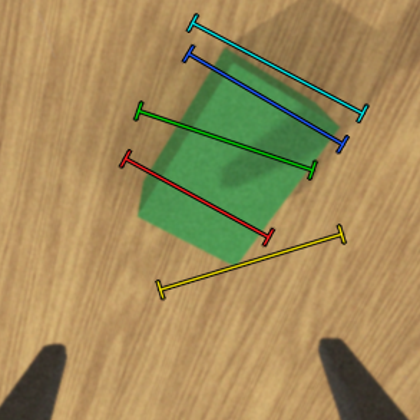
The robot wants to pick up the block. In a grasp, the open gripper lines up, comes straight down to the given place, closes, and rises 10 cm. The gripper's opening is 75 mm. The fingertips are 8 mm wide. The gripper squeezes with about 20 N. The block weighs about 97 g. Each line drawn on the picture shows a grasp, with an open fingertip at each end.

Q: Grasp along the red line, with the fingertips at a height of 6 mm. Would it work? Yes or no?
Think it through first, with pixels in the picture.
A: Open fingertips: [125, 158] and [268, 237]
Way in: clear.
The fingers overlap it by 28 mm from their tips.
Width at the pads: 45 mm
Once gripped, the pads press on it head-on.
Weight: about 97 g
Center of mass: [230, 157], 27 mm horizontally from the middle of where it's gripped
The pads can hold that.
Answer: Yes
